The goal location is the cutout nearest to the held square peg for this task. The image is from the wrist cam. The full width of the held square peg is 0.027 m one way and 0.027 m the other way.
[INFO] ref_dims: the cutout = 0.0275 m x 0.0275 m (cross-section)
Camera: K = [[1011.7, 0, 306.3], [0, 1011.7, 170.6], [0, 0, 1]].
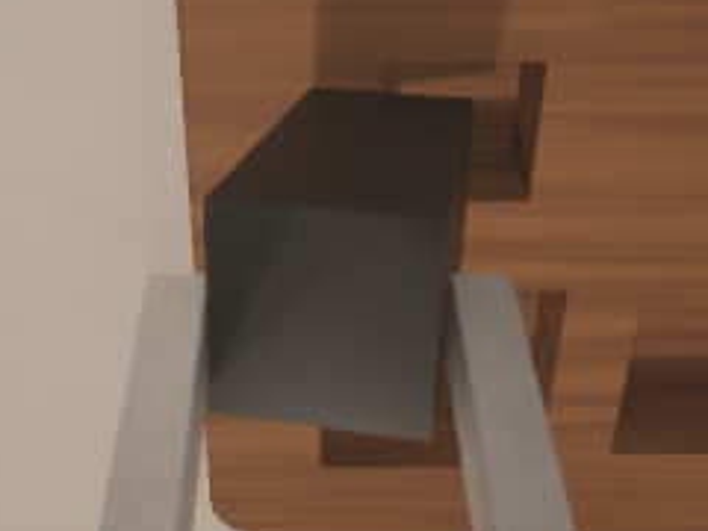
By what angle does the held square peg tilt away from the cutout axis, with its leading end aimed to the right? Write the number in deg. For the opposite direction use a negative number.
8

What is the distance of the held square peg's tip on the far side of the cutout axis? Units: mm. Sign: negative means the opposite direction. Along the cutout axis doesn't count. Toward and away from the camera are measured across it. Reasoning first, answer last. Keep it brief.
Leading end at (388, 171), cutout at (458, 134)
Gap along the axis ≈ 7.0 mm
Pushed straight in, it lands at (385, 150)
Its miss has a component of 1.3 px further from the camera
Scale that way ≈ 5.03 px/mm
Offset = 1.3 / 5.03 = 0.3 mm
=> 0.3

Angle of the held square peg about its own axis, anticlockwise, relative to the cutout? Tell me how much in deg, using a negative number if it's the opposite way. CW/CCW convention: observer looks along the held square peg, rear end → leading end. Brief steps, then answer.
Across its leading end, its midline runs from (309, 164) to (468, 177)
Matched to the cutout, that would run from (309, 164) to (468, 177)
So it's rolled about 0°
=> 0

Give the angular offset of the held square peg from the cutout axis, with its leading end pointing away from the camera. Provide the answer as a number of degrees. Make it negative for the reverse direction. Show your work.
Leading end at (388, 171)
50 mm back along its center line: (334, 287)
If it were straight, that would be at (415, 371)
The difference has a component of 85.3 px nearer to the camera
At about 6.37 px/mm, that's 85.3 / 6.37 = 13.4 mm
Its rear end leans asin(13.4 / 50) = 16° that way, so its leading end points further from the camera
=> 16
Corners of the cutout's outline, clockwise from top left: (381, 61), (547, 61), (529, 202), (375, 202)
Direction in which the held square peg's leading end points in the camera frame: [0.21, -0.28, 0.94]
